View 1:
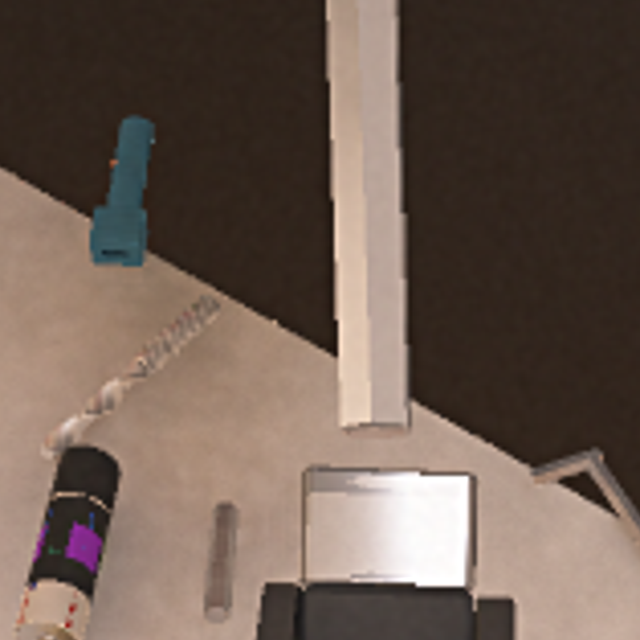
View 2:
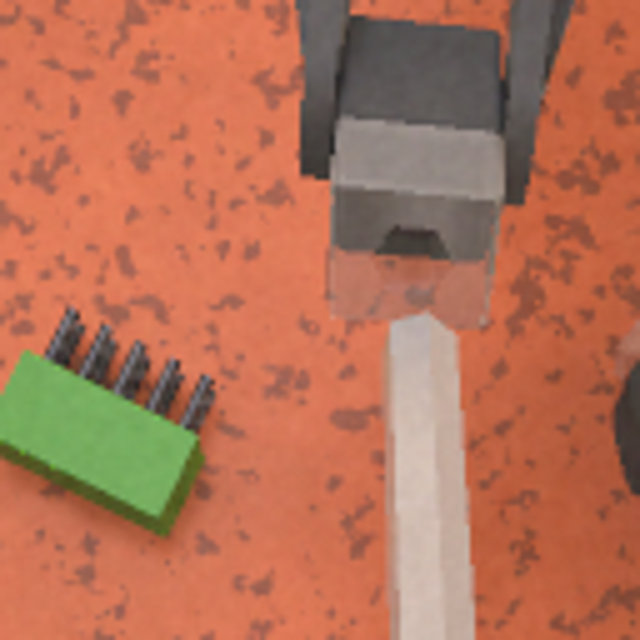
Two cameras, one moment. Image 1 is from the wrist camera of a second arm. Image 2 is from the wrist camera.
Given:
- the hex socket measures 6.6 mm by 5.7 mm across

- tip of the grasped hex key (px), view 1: [376, 433]
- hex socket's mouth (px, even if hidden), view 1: [388, 482]
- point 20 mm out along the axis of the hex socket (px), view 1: [394, 220]
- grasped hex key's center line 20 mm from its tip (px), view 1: [368, 177]
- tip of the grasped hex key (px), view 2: [418, 342]
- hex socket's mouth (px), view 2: [411, 260]
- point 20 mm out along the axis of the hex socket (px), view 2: [404, 433]
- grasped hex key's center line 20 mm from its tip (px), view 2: [426, 517]
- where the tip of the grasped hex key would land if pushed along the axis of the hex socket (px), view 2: [420, 305]
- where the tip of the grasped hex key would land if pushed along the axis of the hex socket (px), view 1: [375, 490]
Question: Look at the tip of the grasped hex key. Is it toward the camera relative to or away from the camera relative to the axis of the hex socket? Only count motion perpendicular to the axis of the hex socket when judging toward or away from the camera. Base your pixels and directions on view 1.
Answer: away
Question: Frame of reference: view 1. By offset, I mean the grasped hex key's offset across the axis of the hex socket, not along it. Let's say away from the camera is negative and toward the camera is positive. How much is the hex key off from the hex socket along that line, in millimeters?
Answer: -3.9 mm
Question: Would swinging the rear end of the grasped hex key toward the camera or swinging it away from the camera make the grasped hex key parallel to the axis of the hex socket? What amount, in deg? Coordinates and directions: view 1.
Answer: away, 1°
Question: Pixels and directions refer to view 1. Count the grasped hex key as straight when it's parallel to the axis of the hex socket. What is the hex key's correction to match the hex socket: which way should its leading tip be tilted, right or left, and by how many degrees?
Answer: Left, 3 degrees
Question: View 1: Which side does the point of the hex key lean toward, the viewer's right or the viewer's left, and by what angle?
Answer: The viewer's right, 3°
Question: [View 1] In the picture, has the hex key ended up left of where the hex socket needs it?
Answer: Yes
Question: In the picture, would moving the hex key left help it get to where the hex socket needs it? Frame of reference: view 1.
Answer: No
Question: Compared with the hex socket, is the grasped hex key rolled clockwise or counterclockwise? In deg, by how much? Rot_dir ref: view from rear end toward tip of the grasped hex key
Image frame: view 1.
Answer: counterclockwise, 21°
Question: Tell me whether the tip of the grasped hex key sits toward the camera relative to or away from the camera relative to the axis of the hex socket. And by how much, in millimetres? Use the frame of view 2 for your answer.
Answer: away, 4.0 mm
